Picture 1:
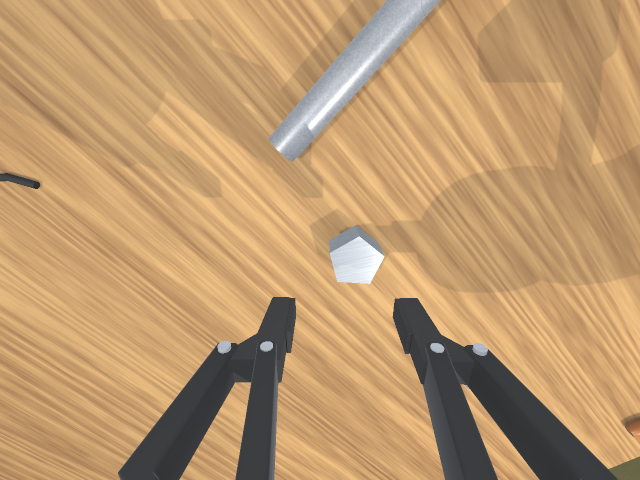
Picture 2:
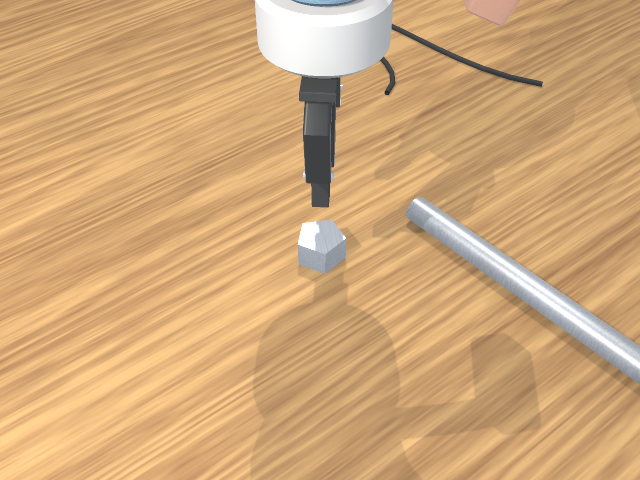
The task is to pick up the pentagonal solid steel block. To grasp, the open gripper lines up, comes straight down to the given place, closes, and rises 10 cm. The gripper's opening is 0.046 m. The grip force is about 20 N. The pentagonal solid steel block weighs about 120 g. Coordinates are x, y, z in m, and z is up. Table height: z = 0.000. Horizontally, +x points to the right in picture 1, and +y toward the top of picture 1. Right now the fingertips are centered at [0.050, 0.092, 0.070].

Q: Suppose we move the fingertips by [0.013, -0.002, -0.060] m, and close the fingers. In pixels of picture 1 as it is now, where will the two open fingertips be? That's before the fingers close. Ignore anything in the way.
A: [324, 255] and [394, 255]

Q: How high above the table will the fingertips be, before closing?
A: 0.010 m

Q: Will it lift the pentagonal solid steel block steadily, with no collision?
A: Yes

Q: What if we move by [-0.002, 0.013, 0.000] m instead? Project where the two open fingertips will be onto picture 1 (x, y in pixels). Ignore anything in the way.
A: [291, 283] and [392, 284]

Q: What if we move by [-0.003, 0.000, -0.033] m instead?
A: [295, 273] and [376, 273]

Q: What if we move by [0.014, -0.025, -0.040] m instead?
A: [324, 302] and [397, 302]

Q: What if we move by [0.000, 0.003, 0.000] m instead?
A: [295, 301] and [394, 302]

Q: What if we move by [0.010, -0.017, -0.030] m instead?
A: [318, 300] and [396, 301]

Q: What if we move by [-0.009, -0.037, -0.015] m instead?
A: [284, 345] and [365, 346]

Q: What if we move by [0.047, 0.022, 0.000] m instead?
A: [400, 266] and [505, 267]

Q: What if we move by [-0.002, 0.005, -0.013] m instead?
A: [294, 283] and [385, 284]
